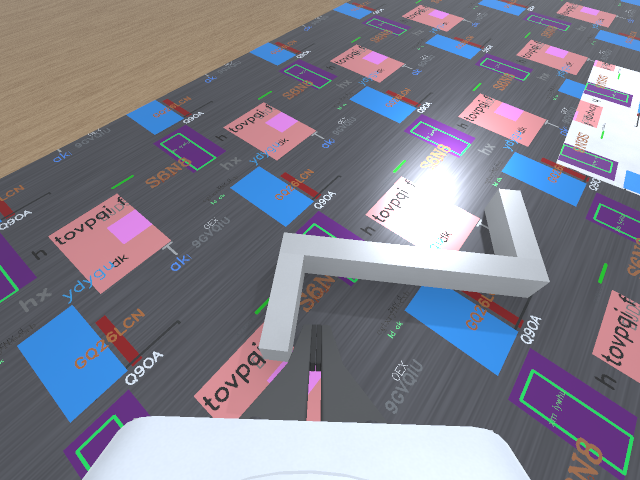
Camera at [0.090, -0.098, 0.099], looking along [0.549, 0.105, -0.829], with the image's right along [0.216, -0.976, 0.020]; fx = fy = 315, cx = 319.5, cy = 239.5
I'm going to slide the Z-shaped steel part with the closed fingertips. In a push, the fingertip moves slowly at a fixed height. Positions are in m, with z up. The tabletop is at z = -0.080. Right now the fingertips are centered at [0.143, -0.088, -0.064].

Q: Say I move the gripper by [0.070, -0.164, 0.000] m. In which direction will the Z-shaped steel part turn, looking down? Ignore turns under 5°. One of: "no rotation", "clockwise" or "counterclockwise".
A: no rotation
